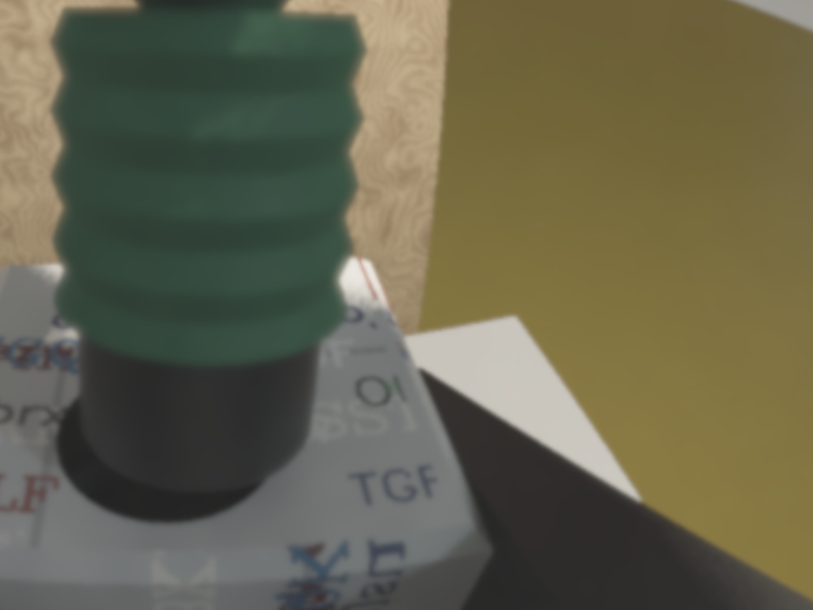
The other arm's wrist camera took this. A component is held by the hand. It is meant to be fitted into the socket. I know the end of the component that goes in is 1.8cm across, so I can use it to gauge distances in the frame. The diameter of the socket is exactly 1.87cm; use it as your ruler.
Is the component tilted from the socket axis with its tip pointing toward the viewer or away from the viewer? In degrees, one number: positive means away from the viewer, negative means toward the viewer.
-13

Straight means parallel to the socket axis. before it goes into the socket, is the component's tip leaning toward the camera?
yes

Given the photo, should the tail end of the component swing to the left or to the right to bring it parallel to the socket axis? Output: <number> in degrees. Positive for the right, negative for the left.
-1

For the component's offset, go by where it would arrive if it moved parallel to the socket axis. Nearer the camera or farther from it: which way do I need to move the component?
Farther from it.

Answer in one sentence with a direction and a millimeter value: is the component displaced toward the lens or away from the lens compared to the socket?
It is displaced 1.7 mm toward the lens.

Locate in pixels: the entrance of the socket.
(167, 435)

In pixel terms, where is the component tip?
(195, 425)

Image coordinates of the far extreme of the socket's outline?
(168, 363)

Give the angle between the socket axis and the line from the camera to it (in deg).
43°

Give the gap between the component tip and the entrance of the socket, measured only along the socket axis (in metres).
0.0032 m

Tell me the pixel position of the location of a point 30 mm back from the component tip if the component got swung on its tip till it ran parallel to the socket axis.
(200, 53)

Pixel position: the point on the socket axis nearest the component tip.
(166, 409)

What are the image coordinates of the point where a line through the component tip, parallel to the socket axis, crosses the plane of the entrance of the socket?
(195, 451)
